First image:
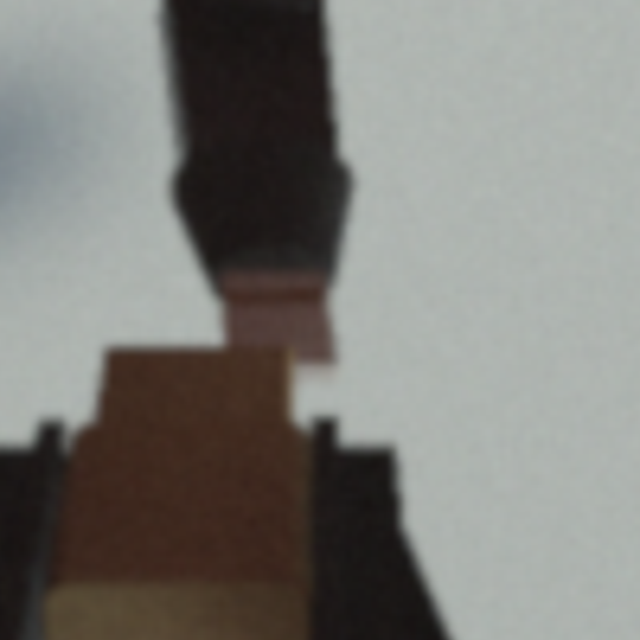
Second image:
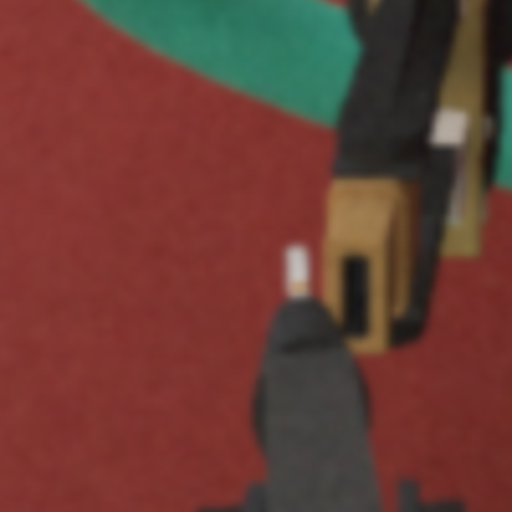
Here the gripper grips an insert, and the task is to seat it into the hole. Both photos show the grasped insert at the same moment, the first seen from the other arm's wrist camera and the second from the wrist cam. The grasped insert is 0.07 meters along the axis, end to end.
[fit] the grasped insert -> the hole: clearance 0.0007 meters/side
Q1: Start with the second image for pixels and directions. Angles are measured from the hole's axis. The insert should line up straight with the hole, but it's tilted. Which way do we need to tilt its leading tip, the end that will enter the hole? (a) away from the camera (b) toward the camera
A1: a
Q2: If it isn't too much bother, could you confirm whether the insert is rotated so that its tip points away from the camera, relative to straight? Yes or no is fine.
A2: No
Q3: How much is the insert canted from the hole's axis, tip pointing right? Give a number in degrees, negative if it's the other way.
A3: -12
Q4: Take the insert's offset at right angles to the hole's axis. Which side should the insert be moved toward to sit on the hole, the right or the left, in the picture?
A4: right
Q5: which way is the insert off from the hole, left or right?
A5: left
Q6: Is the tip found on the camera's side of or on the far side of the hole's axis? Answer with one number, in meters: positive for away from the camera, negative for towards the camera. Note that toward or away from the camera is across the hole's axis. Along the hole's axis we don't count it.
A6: -0.0055
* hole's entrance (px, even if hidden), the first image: (199, 385)
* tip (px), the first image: (283, 374)
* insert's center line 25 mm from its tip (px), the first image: (264, 211)
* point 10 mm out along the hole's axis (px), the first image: (204, 328)
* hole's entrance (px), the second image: (355, 297)
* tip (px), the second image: (298, 283)
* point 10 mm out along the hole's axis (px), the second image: (346, 330)
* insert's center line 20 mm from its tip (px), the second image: (307, 369)
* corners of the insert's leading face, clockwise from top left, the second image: (288, 249), (304, 248), (308, 317), (292, 318)
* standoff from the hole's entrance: 0.0119 m
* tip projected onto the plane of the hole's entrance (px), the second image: (311, 245)
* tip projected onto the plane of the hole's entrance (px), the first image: (282, 443)
